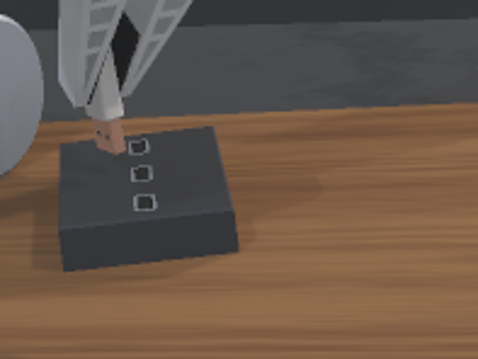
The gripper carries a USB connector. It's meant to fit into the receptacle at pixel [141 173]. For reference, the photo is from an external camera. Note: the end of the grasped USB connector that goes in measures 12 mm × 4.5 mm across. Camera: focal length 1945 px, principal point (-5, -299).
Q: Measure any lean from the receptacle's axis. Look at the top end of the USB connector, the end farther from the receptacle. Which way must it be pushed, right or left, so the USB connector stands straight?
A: Right
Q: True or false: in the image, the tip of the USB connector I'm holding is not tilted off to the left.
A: True
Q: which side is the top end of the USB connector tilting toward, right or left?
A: left
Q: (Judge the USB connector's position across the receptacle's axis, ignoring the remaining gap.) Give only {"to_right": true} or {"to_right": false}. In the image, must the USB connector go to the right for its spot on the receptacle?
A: {"to_right": true}
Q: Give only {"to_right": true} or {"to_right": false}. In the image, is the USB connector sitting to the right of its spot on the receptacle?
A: {"to_right": false}
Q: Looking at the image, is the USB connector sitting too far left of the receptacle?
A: Yes
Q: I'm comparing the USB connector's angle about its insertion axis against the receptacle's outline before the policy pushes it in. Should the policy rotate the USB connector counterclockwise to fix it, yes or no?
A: No.
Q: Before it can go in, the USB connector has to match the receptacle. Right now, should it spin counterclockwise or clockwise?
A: clockwise
